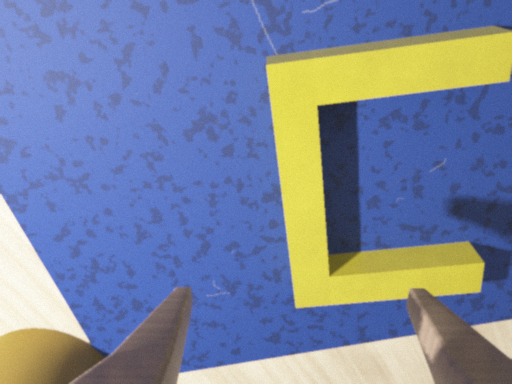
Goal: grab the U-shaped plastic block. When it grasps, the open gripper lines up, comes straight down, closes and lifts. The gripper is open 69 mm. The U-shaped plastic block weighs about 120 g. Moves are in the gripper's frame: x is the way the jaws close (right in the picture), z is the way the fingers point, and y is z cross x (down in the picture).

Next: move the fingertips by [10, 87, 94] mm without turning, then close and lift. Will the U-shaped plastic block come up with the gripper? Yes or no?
No

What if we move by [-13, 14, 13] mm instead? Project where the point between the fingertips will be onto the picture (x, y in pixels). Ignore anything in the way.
[259, 301]

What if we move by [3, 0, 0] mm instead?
[308, 296]

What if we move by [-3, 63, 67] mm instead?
[281, 302]

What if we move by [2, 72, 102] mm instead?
[288, 273]

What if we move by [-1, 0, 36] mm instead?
[291, 234]

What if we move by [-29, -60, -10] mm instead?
[186, 128]

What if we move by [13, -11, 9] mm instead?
[337, 253]
